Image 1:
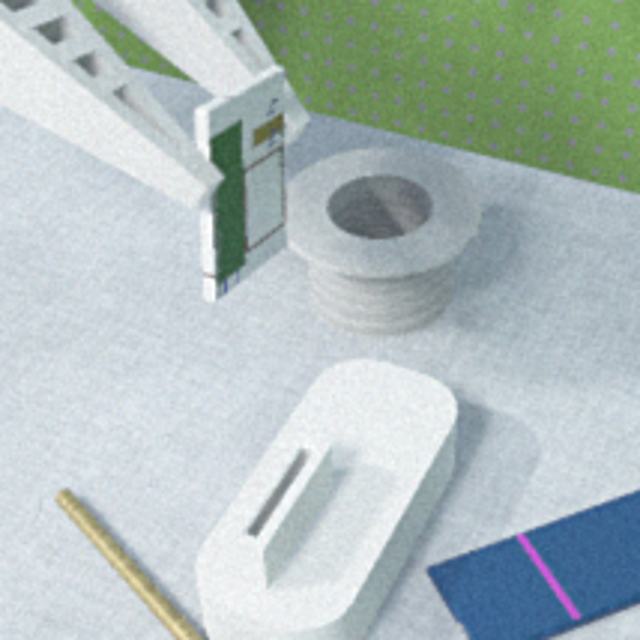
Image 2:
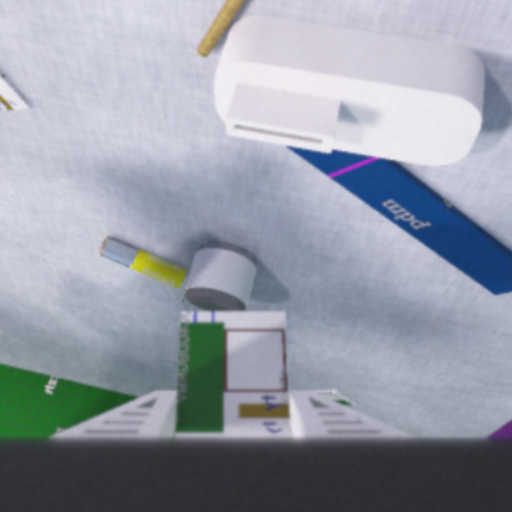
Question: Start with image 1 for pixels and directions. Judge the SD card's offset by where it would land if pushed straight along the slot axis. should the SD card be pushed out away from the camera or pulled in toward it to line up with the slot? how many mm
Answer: pulled in toward the camera, 2 mm
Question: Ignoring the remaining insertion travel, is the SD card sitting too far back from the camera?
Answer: Yes.
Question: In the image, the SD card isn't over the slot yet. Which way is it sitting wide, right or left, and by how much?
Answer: Left, 2 mm
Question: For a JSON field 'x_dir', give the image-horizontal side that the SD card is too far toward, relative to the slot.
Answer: left
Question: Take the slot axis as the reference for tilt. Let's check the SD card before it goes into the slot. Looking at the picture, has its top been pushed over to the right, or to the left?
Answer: Right
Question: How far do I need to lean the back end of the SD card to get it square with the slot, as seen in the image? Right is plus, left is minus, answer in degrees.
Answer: -3.3°
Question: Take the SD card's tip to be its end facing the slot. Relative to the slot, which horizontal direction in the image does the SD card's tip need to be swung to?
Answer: Right
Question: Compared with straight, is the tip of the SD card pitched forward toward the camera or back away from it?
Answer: The tip is pitched forward toward the camera.
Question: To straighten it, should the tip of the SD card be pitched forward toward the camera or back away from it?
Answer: The tip should be pitched back away from the camera.
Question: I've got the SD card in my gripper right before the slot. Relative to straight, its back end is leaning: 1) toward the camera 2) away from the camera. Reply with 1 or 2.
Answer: 2
